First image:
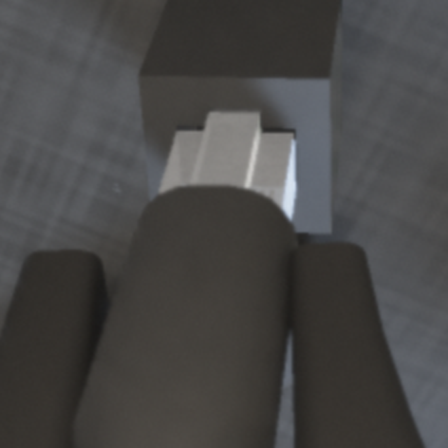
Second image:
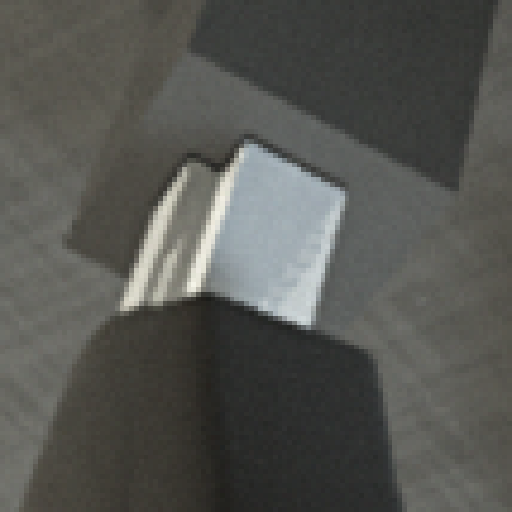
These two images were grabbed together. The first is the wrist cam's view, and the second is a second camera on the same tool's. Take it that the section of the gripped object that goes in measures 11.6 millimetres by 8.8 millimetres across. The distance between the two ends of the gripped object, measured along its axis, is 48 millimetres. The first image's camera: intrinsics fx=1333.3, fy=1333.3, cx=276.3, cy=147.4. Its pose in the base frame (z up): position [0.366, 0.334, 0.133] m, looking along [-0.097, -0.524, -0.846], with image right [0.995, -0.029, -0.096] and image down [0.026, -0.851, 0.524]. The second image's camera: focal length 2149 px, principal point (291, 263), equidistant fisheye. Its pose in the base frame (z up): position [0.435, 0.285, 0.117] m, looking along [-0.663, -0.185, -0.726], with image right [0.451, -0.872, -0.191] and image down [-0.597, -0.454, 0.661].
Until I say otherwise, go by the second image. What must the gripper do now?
It's lined up and straight, so push it straight in.
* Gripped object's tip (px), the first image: (237, 159)
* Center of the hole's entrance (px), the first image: (237, 156)
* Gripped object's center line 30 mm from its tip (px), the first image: (194, 356)
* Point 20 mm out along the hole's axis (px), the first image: (209, 278)
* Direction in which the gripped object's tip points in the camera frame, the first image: [0.09, -0.52, 0.85]
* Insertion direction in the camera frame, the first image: [0.10, -0.52, 0.85]
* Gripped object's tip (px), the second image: (254, 224)
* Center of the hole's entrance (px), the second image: (252, 221)
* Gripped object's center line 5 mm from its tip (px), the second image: (237, 279)
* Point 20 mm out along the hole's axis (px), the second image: (177, 460)
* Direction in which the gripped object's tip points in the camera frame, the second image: [0.19, -0.66, 0.73]
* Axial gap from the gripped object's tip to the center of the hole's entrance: 0 mm
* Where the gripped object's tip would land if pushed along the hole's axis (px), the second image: (254, 222)
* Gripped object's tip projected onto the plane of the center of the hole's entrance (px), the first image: (237, 158)
